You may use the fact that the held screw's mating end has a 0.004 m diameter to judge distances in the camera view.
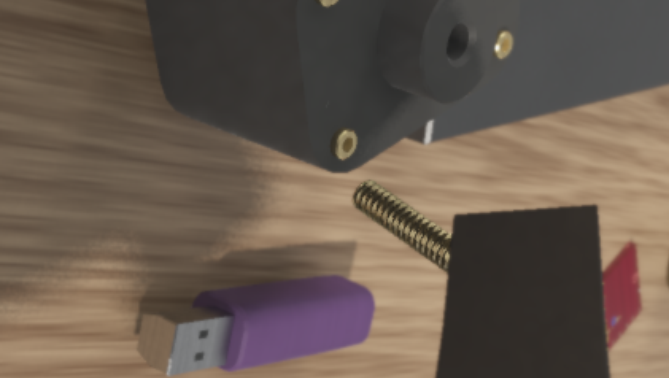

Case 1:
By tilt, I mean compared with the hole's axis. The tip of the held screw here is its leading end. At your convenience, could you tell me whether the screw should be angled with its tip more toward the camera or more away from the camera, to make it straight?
Toward
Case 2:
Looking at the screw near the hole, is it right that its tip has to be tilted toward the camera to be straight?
Yes
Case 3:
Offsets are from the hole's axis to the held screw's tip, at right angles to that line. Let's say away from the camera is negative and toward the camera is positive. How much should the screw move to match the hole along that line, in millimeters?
-23 mm
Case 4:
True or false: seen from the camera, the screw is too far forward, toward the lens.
True
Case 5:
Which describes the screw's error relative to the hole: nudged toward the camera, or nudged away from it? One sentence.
It's nudged toward the camera.
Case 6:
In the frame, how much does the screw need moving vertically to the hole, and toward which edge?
22 mm, toward the top edge
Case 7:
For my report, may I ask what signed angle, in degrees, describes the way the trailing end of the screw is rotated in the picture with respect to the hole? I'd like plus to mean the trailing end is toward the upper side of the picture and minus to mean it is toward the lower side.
-10°
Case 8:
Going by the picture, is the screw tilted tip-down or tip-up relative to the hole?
tip-up
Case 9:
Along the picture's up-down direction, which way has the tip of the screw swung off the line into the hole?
Upward
